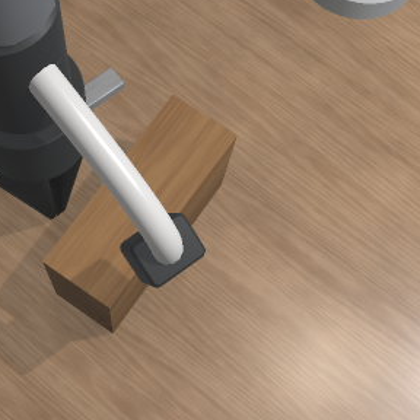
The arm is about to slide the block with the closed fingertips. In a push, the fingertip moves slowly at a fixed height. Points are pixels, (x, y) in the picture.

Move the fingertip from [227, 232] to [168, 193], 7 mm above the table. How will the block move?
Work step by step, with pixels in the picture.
In the picture, it goes mostly left.
The center of mass is at [141, 219]. Projected to the push's height, it's at [140, 234].
The push's line passes above the center of mass.
Pushing left, above the center of mass, turns it counterclockwise.
Answer: It slides, and turns counterclockwise by about 30° (seen from above).
